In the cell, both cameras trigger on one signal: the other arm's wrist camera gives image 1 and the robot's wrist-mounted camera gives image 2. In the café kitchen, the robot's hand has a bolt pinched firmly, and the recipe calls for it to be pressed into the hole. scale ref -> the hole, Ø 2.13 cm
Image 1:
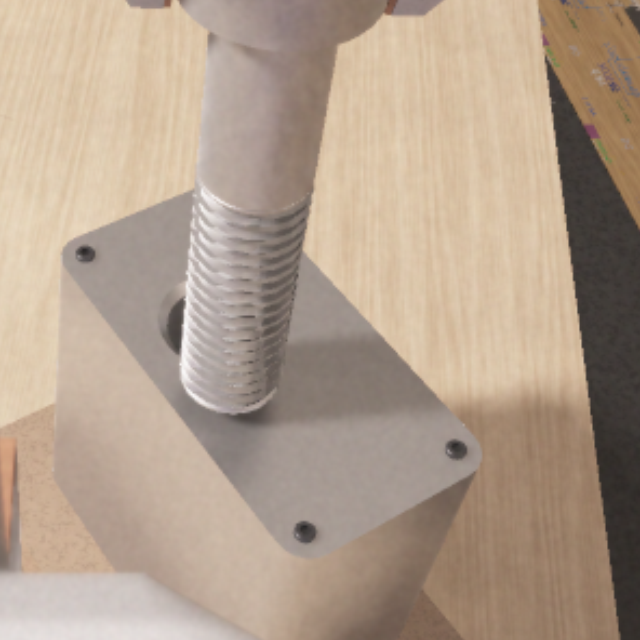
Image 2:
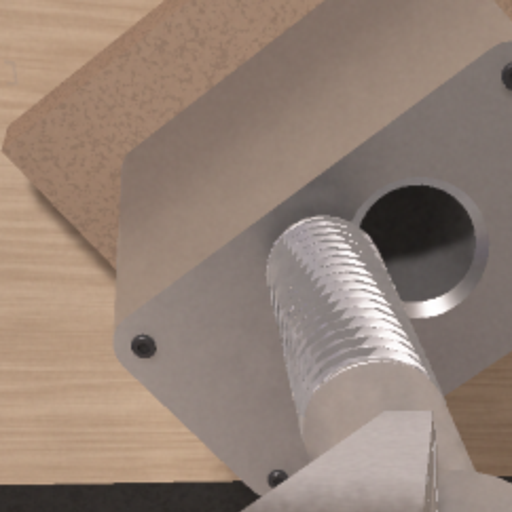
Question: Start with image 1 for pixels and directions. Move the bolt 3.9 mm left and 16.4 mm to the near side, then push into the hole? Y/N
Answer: No. That move goes the wrong way. Swing the bolt's tail end 2 degrees right, pivoting on its tip. Move the bolt 3.9 mm left and 16.4 mm to the far side. Then push it straight in.
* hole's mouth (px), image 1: [219, 321]
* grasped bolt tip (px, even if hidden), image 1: [229, 375]
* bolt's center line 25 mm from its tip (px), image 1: [240, 288]
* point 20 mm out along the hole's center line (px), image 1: [231, 255]
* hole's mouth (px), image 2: [418, 250]
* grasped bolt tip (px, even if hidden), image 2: [324, 272]
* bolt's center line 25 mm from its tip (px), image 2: [345, 335]
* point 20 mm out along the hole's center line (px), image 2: [439, 301]
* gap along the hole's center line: 4.2 mm
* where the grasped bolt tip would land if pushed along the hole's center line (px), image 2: [321, 261]
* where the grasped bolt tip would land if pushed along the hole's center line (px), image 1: [226, 388]
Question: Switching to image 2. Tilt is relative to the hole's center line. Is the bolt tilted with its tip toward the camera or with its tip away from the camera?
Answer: It's tilted 2° with its tip away from the camera.
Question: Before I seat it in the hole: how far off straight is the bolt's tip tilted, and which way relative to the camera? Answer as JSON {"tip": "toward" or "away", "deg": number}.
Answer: {"tip": "away", "deg": 2}
